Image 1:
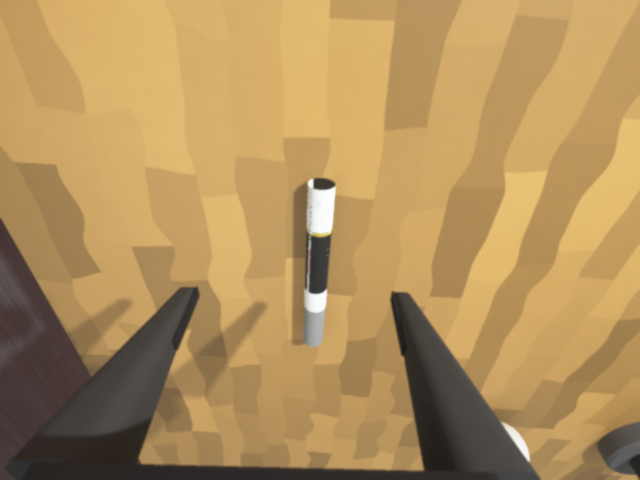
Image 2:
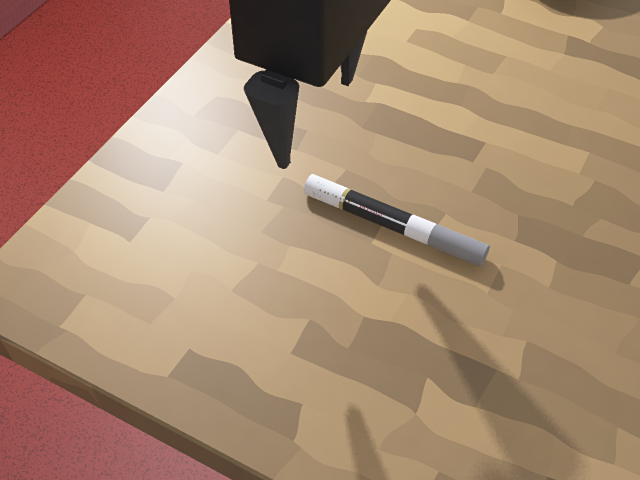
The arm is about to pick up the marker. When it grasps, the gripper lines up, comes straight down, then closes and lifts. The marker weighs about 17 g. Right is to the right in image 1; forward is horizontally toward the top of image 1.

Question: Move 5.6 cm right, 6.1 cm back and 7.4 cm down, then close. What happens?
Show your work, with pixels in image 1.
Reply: Open fingertips: [328, 280] and [445, 283]
Their height above the table: 1.1 cm
Way in: a finger hits the marker at [318, 284].
Answer: A finger hits the marker on the way in.

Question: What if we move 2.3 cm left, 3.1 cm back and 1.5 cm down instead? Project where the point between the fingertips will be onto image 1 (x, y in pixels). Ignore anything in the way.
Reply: [254, 316]

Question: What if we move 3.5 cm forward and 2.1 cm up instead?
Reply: [285, 260]

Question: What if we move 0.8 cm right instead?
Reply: [312, 293]

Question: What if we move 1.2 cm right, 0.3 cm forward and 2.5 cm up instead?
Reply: [321, 335]

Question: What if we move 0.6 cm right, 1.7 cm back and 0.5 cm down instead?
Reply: [310, 313]

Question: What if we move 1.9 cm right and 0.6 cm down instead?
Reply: [338, 283]

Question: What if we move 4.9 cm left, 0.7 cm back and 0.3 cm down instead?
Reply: [185, 299]

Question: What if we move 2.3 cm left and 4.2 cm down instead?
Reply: [256, 236]
